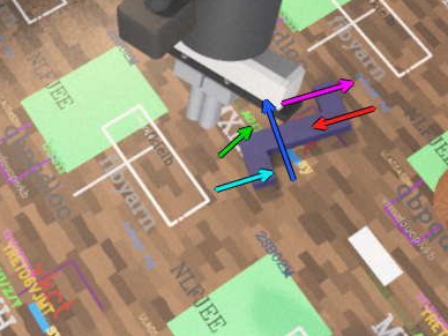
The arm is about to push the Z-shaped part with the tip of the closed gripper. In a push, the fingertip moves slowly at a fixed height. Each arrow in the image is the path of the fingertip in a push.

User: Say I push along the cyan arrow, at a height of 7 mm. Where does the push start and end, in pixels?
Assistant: From [217, 189] to [270, 172]

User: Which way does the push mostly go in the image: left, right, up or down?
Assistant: right

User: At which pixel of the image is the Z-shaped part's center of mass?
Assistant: [294, 133]

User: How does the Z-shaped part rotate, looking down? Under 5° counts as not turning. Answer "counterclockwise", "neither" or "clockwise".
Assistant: counterclockwise
